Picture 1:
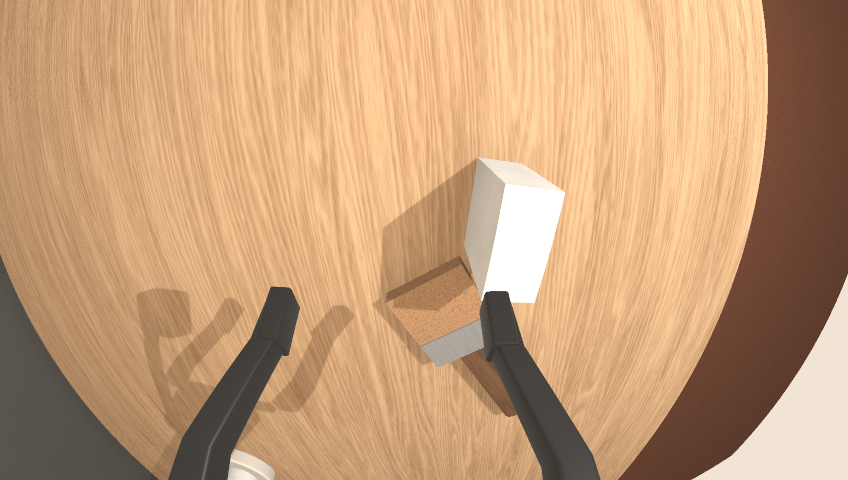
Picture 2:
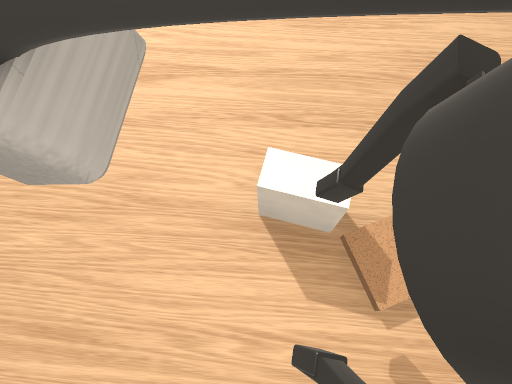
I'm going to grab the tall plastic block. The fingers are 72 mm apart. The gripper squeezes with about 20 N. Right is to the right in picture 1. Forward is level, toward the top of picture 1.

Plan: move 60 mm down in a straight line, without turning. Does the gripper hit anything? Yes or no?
Yes
